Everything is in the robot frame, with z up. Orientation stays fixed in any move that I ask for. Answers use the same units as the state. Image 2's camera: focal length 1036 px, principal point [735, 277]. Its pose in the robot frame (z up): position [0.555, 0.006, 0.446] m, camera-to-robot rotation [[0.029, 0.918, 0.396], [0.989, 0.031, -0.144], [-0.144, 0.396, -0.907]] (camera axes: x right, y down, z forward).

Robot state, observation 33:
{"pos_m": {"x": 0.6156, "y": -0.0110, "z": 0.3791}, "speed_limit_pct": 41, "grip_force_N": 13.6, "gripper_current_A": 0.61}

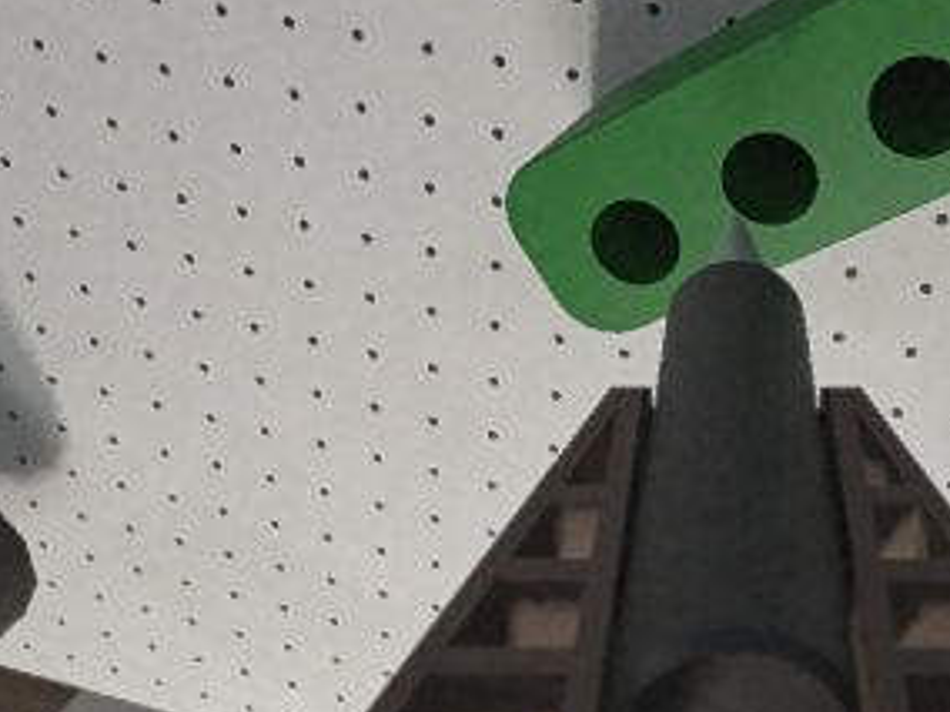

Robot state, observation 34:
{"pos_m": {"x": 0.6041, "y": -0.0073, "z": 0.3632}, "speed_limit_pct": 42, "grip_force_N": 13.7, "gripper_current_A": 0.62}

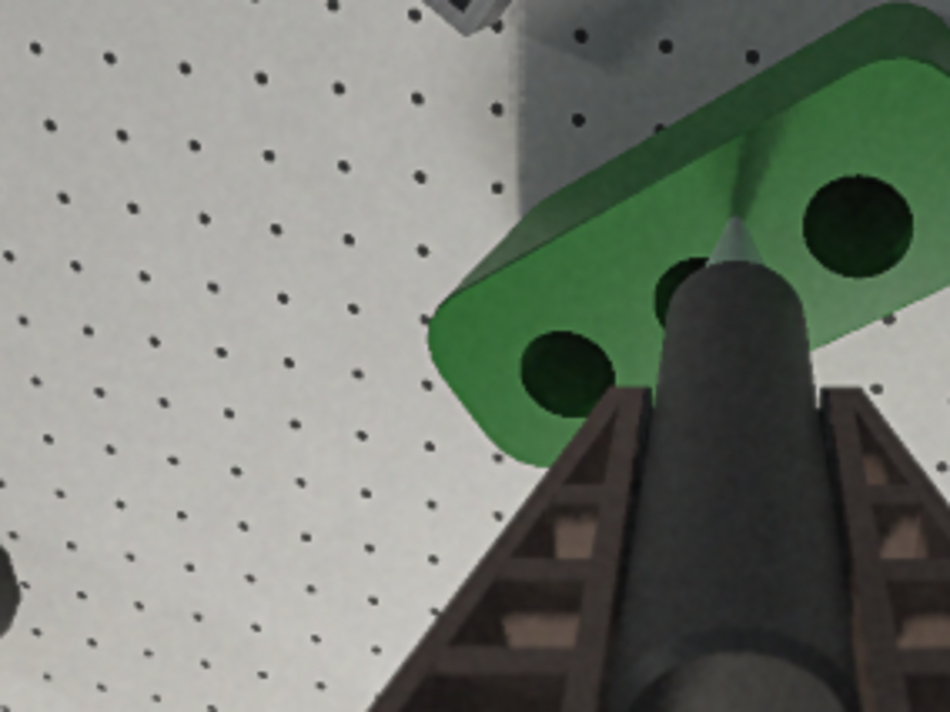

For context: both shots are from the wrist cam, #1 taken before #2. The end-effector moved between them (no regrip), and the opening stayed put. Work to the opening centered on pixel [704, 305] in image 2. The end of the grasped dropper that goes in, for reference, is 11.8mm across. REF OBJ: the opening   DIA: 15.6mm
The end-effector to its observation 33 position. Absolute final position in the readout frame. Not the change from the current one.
{"x": 0.6156, "y": -0.0110, "z": 0.3791}
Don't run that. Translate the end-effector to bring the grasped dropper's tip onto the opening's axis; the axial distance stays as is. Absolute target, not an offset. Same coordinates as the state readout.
{"x": 0.6172, "y": -0.0124, "z": 0.3632}
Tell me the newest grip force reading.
13.7 N
